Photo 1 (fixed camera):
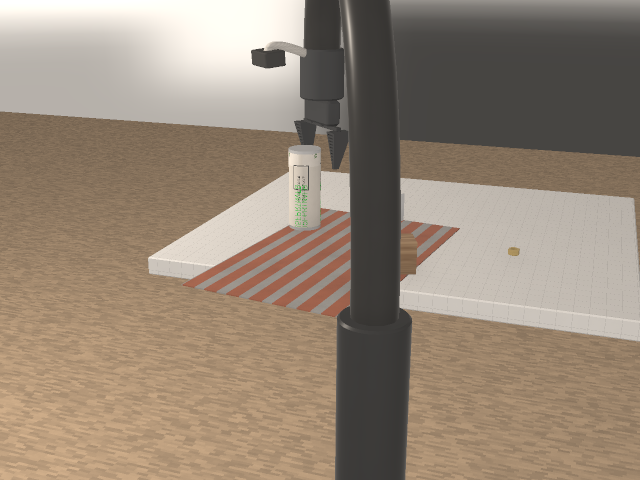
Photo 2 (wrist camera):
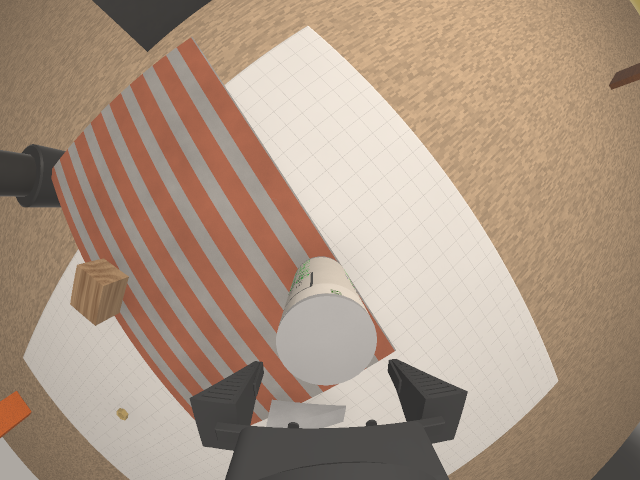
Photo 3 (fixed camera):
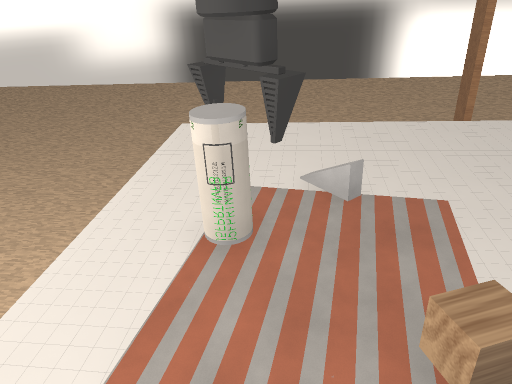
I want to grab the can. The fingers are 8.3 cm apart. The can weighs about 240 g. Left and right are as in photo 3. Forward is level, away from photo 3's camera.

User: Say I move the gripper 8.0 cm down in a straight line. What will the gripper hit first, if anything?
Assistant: The can
